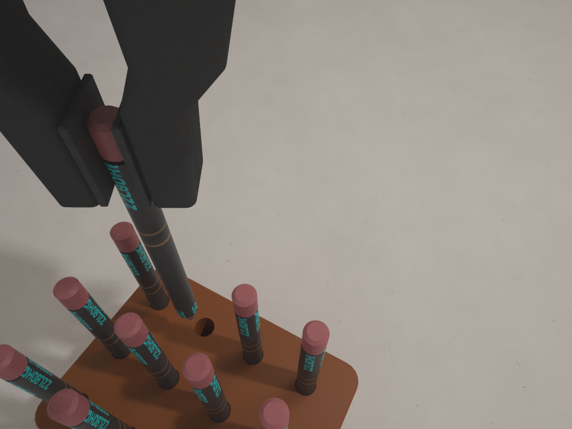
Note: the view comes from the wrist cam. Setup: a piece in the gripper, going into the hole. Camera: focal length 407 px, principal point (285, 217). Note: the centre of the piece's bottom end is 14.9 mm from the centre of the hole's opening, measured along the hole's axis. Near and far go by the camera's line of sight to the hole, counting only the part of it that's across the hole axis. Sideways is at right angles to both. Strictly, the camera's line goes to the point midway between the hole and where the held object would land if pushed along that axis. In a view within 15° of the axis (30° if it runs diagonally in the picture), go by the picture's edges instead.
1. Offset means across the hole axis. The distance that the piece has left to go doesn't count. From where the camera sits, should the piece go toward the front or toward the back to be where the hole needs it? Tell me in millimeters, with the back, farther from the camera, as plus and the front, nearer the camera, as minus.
+2.3 mm
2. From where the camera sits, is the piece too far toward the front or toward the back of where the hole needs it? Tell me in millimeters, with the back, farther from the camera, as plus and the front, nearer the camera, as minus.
-2.3 mm
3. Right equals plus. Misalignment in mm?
-3.2 mm
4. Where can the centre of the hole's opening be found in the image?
(204, 327)
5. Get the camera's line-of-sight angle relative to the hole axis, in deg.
24
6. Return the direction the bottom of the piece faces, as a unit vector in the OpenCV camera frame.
[-0.02, 0.60, 0.80]
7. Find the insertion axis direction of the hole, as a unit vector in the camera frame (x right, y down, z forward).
[-0.02, 0.60, 0.80]
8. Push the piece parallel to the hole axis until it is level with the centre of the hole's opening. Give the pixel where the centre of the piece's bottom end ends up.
(198, 335)
